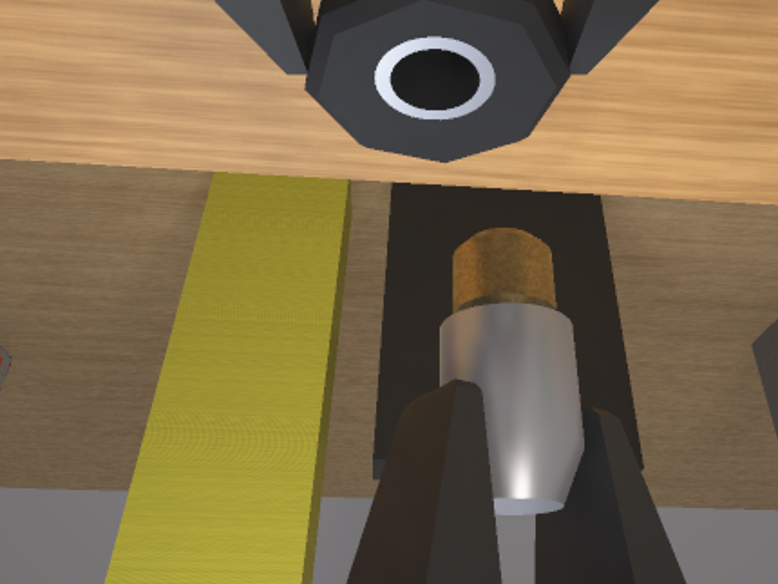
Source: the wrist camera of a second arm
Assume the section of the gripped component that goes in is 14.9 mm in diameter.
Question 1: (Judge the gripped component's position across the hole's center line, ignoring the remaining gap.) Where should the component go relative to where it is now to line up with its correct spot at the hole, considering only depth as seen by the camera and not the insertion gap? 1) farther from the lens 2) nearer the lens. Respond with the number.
2

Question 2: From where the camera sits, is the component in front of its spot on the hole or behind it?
behind

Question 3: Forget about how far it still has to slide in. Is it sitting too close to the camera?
No

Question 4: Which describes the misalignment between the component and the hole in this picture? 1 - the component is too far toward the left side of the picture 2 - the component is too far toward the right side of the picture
2
